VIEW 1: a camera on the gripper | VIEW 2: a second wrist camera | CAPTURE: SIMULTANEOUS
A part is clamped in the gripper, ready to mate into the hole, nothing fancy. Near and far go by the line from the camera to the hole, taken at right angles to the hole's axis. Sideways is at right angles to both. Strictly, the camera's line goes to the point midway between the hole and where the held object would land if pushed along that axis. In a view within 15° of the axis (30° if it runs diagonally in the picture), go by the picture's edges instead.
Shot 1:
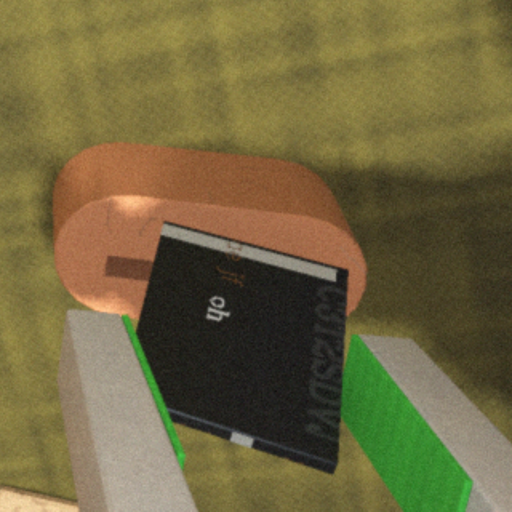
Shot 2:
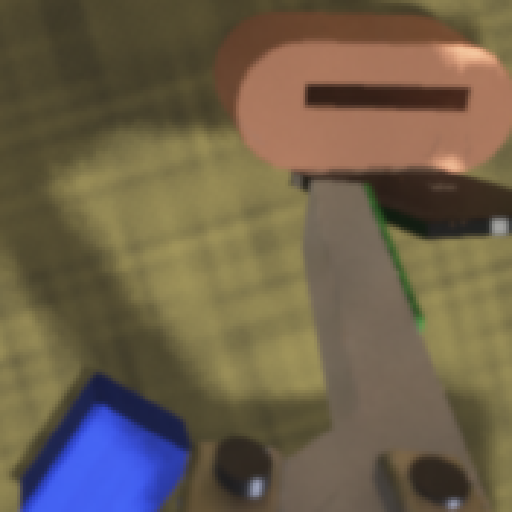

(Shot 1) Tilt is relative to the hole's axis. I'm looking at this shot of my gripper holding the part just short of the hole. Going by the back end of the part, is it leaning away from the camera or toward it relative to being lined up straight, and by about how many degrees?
Away from the camera, 7°

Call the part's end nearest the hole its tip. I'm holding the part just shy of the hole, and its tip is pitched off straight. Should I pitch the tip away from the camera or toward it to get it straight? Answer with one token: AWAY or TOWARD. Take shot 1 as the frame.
AWAY

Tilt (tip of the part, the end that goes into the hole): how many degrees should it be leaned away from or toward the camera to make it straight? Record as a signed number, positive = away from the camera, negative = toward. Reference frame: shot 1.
7°

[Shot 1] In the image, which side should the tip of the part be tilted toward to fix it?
Left

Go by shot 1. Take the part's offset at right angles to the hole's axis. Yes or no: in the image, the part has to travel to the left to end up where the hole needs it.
Yes

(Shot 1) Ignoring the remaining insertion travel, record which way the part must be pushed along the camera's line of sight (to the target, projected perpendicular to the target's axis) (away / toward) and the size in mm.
Away, 7.2 mm
